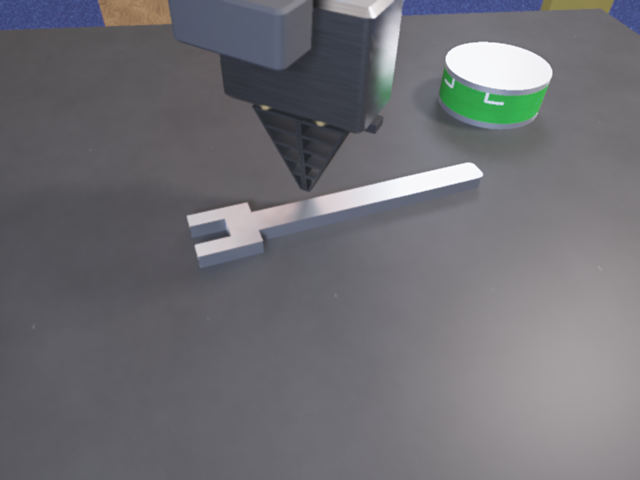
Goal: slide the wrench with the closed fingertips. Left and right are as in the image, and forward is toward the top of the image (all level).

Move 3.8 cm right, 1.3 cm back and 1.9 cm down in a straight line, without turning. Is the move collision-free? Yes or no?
No
